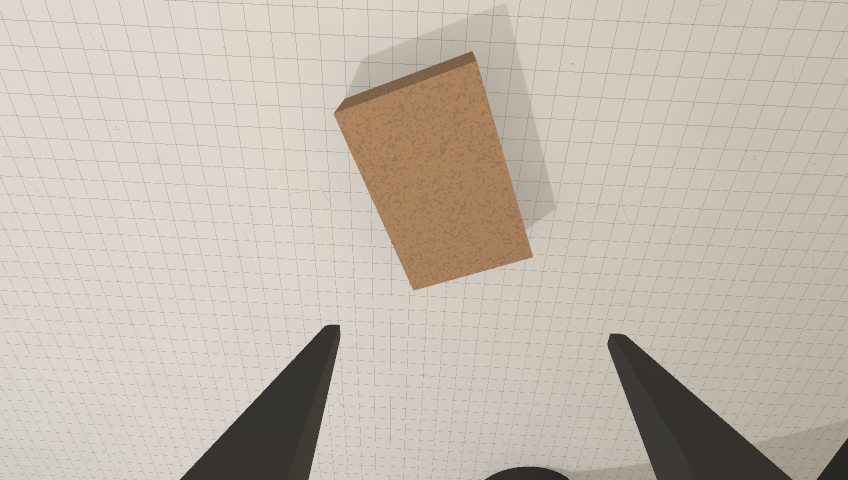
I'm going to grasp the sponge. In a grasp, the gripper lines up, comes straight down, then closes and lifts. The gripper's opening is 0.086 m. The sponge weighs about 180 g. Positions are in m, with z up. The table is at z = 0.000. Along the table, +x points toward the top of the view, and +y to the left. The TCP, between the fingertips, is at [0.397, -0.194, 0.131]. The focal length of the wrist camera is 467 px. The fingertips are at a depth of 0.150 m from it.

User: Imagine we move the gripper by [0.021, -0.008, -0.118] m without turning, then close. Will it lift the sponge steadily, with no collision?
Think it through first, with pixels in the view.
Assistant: Open fingertips: [393, 148] and [559, 152]
Their height above the table: 0.013 m
Way in: a finger hits the sponge at [390, 163].
Answer: No

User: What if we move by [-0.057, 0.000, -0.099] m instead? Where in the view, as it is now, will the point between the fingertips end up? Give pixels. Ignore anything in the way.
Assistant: [456, 294]

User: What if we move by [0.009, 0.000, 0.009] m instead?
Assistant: [477, 332]
